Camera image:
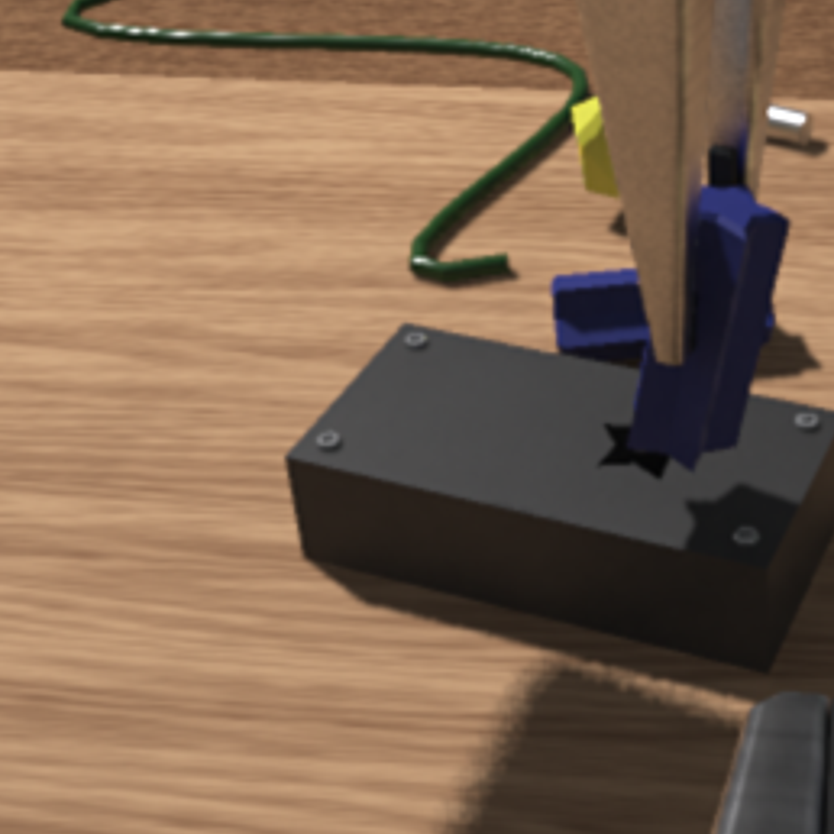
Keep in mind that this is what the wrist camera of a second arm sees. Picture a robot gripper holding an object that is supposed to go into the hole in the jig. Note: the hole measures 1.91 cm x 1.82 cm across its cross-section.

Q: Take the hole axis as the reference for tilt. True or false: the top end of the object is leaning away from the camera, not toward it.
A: True
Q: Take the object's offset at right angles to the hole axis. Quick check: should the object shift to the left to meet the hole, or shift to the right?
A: It should shift to the left.
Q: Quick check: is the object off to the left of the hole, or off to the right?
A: It's off to the right.
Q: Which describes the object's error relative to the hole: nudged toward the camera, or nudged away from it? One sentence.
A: It's nudged toward the camera.
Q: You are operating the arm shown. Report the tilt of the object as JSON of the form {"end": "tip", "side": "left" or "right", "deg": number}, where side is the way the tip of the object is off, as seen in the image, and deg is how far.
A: {"end": "tip", "side": "left", "deg": 12}
